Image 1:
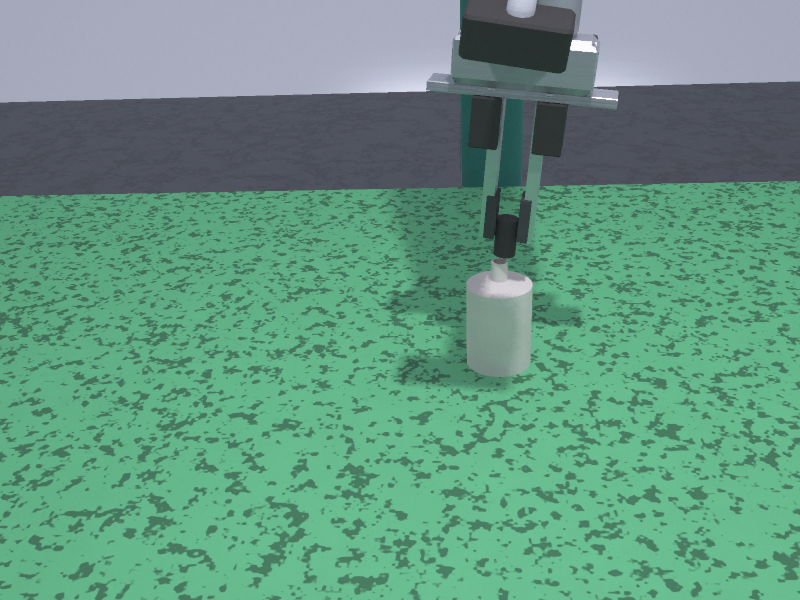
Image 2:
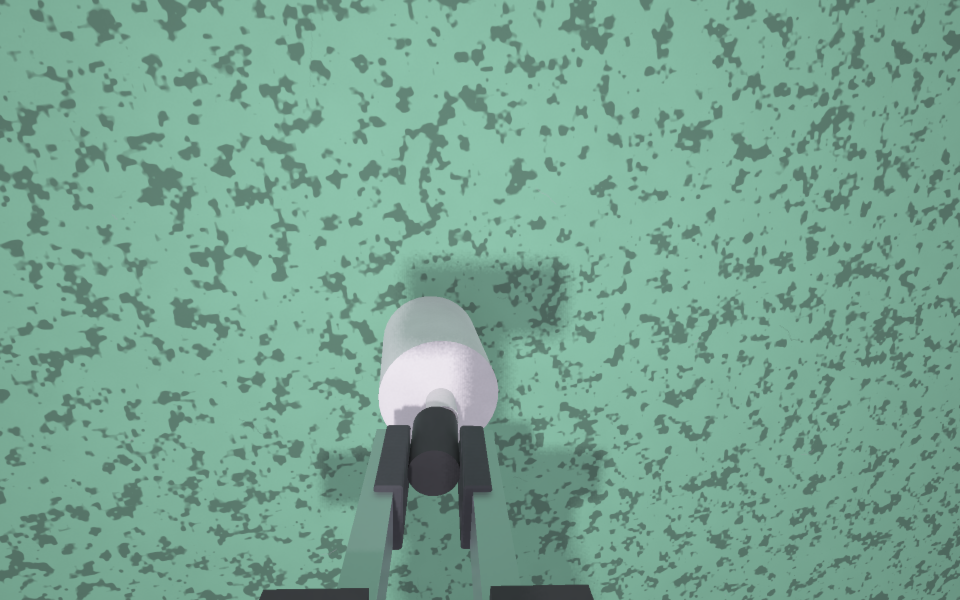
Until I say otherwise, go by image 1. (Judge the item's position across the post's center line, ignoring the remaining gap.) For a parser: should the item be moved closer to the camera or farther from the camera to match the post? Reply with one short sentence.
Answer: It should be moved farther from the camera.
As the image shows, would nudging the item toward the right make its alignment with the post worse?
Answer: Yes
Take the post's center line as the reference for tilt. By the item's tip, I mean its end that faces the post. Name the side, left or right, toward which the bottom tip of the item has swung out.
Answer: left
